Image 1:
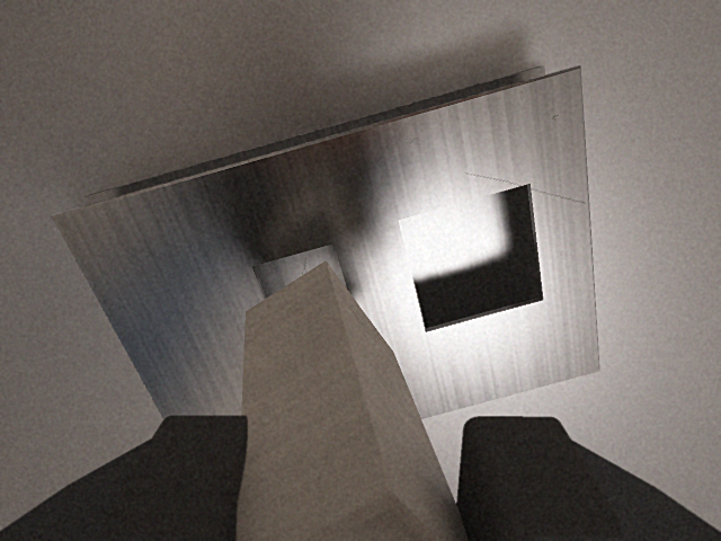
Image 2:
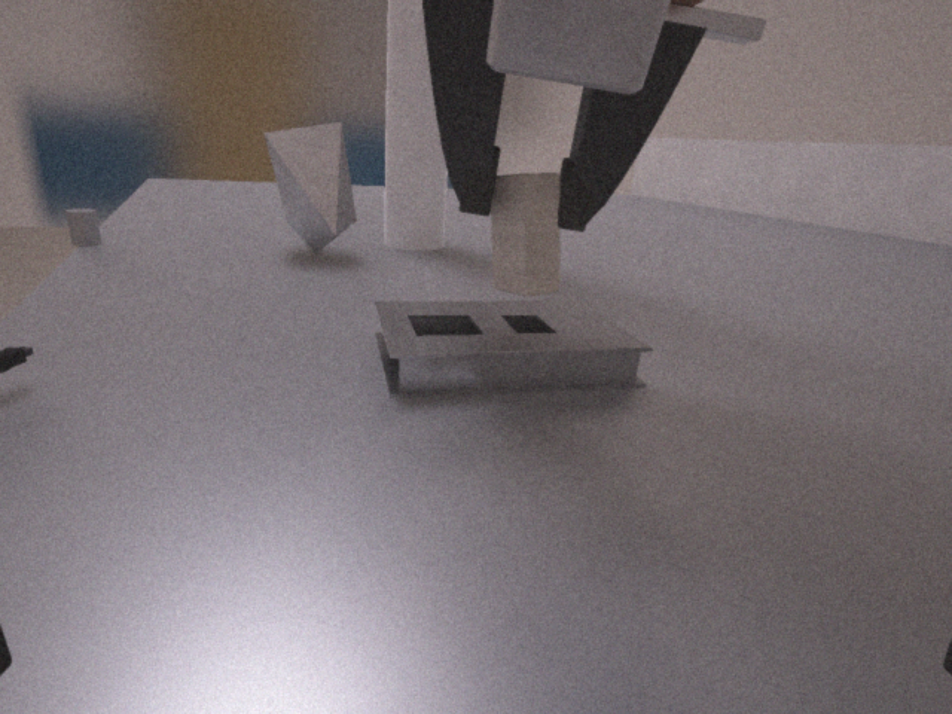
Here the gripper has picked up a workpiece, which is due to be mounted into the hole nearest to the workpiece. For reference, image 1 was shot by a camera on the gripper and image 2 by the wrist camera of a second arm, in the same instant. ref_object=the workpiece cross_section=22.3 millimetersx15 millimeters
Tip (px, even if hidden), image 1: (323, 330)
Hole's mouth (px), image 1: (310, 307)
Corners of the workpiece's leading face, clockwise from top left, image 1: (252, 309), (323, 264), (387, 348), (323, 387)
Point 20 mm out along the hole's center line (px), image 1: (309, 366)
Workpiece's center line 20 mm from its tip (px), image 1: (342, 416)
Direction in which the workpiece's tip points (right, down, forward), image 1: [-0.19, -0.46, 0.87]
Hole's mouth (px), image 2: (527, 323)
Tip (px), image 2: (525, 291)
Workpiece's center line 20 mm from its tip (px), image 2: (524, 237)
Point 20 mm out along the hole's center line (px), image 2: (532, 273)
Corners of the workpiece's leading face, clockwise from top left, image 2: (495, 290), (524, 286), (556, 292), (526, 296)
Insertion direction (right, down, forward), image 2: [-0.06, 0.94, 0.35]
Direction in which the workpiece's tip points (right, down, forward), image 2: [0.04, 0.96, 0.27]
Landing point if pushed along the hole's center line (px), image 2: (522, 325)
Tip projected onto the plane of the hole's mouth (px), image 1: (322, 294)
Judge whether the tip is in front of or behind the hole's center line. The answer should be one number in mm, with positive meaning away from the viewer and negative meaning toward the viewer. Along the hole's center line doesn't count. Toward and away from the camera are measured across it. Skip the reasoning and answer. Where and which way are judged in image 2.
-3.0
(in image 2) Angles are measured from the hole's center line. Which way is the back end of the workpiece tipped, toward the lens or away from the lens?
Away from the lens
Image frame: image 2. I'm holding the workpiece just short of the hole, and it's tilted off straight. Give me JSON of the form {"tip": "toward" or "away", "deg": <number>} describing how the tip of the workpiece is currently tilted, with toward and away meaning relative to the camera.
{"tip": "toward", "deg": 4}
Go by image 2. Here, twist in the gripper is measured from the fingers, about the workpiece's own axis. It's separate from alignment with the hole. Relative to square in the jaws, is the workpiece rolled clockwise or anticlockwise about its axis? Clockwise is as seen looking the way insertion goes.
Anticlockwise
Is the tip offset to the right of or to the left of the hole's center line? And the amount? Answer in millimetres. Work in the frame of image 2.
2.1 mm left
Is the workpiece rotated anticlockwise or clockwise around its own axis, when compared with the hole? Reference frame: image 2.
Anticlockwise
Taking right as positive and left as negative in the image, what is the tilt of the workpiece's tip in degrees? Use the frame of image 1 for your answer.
-6°
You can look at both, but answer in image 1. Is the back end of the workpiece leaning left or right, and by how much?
Right, 6°
